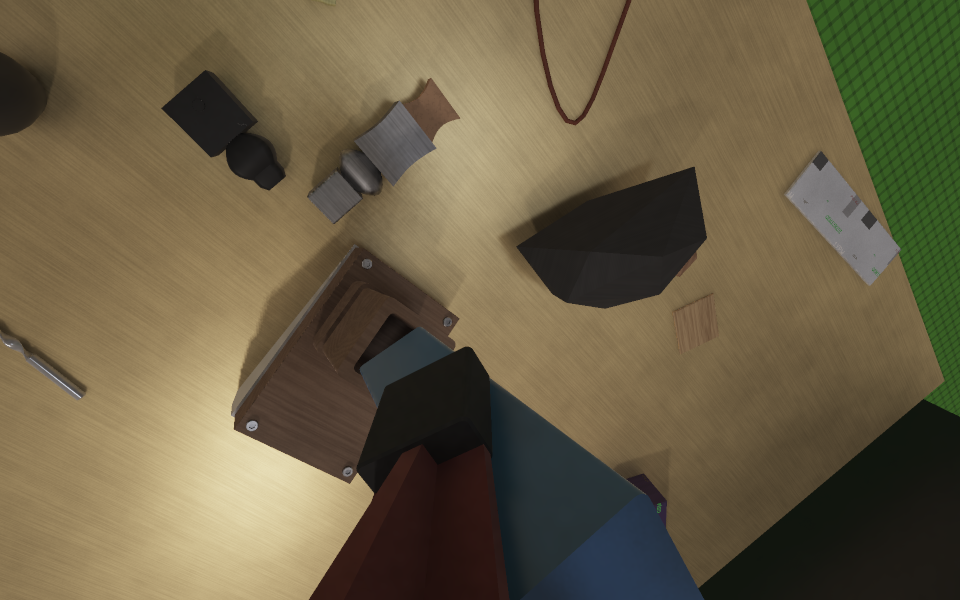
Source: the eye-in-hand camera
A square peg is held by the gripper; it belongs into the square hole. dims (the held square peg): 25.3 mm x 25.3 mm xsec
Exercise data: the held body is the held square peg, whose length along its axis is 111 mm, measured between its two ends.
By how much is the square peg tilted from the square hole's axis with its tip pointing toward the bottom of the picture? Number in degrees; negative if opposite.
-1
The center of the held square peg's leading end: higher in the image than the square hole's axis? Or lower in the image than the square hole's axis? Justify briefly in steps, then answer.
Tip at (409, 375), square hole at (399, 357)
Gap along the axis ≈ 22.4 mm
Pushed straight in, it lands at (392, 360)
Its miss has a component of 2.1 px toward the bottom of the picture
Scale that way ≈ 2.52 px/mm
Offset = 2.1 / 2.52 = 0.8 mm
=> Lower
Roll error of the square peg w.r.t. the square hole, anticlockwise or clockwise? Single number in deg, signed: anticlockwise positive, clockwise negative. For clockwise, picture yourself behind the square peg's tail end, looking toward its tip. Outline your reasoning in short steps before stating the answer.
Across its tip, its midline runs from (378, 397) to (440, 353)
Matched to the square hole, that would run from (388, 406) to (431, 344)
So it's rolled about 21° clockwise
=> -21
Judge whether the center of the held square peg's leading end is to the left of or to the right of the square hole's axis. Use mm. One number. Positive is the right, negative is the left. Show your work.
Tip at (409, 375), square hole at (399, 357)
Gap along the axis ≈ 22.4 mm
Pushed straight in, it lands at (392, 360)
Its miss has a component of 7.6 px to the left
Scale that way ≈ 2.54 px/mm
Offset = 7.6 / 2.54 = 3.0 mm
=> -3.0
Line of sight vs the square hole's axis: 21 degrees
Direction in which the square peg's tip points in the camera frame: [-0.36, -0.15, 0.92]
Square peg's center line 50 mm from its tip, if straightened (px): (471, 426)
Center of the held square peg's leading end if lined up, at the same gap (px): (418, 372)
